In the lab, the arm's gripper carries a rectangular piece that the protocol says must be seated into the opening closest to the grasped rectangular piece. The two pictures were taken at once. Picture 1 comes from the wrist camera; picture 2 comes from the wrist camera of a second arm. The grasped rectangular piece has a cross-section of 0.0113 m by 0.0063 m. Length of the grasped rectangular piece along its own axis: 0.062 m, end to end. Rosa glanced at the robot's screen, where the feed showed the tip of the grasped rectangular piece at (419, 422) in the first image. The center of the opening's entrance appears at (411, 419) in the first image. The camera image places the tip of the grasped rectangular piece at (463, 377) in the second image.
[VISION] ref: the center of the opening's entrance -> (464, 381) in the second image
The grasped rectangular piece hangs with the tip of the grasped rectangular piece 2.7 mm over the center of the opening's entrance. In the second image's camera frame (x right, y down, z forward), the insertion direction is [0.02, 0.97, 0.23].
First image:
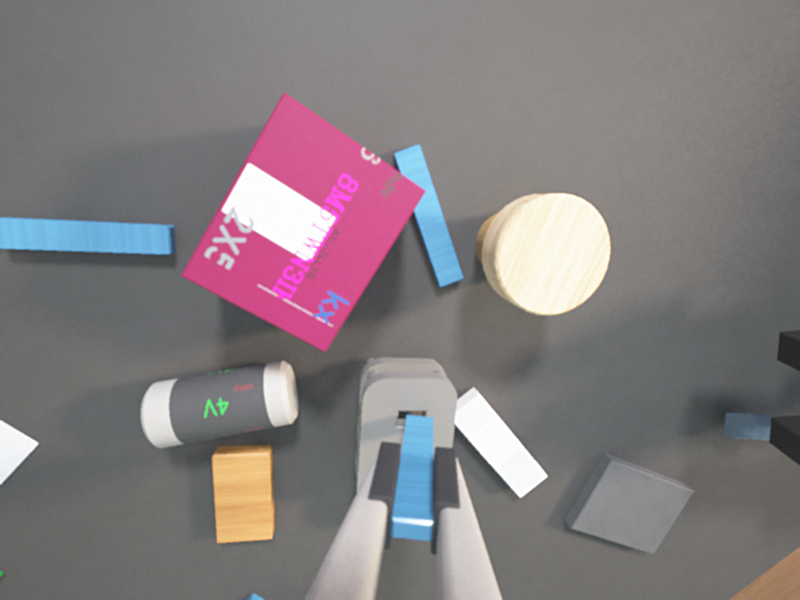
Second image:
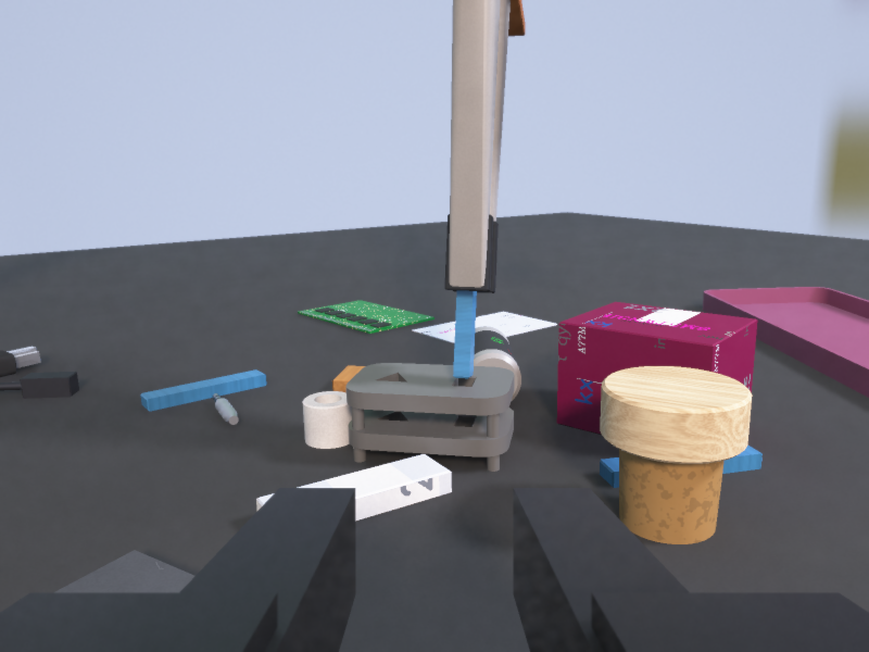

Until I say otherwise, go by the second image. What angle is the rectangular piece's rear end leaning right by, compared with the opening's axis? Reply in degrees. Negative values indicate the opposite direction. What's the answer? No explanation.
3

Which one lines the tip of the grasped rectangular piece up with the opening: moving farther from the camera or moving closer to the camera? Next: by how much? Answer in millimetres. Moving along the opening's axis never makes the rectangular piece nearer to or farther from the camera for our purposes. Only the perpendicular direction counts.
3.1 mm farther

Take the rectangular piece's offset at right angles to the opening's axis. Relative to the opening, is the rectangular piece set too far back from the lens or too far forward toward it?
Too far forward toward the lens, 3.1 mm.
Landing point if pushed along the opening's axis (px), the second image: (463, 383)
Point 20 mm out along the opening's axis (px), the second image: (463, 332)
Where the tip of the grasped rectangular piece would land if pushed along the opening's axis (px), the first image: (418, 419)
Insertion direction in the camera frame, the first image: [-0.16, -0.24, 0.96]

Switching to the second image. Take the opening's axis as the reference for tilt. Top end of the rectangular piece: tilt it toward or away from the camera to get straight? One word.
toward

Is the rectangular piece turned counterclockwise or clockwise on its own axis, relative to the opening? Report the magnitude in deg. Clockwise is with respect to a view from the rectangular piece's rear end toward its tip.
1 degree counterclockwise
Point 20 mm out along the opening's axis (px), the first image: (420, 445)
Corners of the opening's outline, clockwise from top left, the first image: (398, 411), (426, 411), (424, 426), (397, 426)
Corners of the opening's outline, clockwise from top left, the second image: (458, 376), (475, 377), (470, 386), (453, 385)
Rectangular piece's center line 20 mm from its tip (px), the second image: (465, 326)

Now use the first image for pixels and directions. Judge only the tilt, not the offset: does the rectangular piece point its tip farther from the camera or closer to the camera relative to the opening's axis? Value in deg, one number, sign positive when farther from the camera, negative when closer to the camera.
6

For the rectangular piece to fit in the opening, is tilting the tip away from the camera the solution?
No
